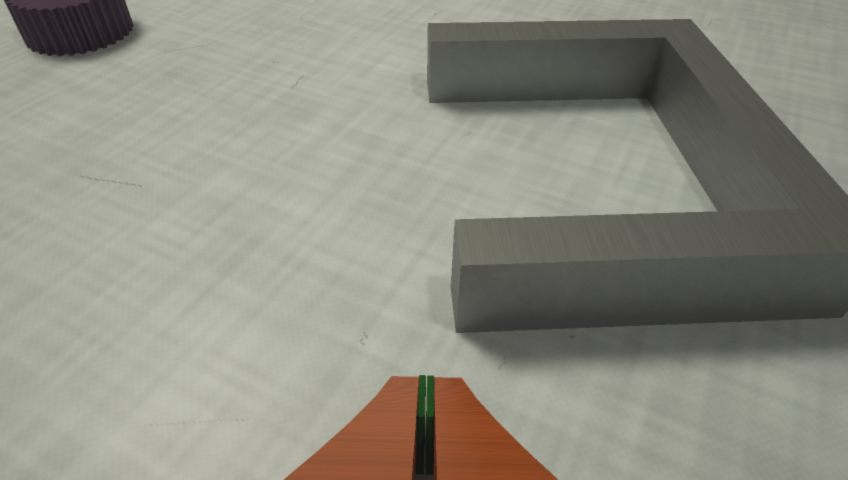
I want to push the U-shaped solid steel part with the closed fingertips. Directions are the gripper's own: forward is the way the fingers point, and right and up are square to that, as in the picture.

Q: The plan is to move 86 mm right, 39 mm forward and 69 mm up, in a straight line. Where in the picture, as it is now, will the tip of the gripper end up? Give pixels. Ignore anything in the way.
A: (717, 136)

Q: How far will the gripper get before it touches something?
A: About 39 mm
